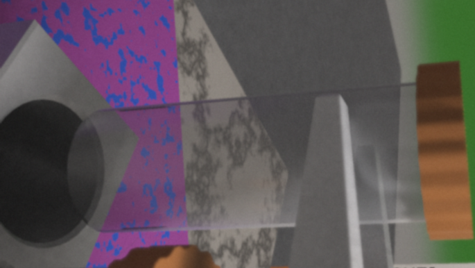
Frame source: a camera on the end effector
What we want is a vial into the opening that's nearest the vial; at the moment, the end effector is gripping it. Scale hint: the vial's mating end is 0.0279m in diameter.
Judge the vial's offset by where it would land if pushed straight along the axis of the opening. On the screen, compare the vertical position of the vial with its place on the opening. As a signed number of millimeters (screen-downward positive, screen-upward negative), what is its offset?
+0.9 mm
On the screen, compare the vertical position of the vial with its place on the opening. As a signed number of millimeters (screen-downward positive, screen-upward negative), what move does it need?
-0.9 mm
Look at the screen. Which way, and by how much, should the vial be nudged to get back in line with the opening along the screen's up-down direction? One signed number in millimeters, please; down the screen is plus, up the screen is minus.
-0.9 mm
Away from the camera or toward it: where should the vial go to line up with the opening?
Toward it
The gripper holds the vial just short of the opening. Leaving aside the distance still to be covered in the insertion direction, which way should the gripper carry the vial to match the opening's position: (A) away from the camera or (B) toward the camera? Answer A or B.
B
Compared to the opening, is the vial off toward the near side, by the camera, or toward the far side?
Toward the far side, 4.1 mm.
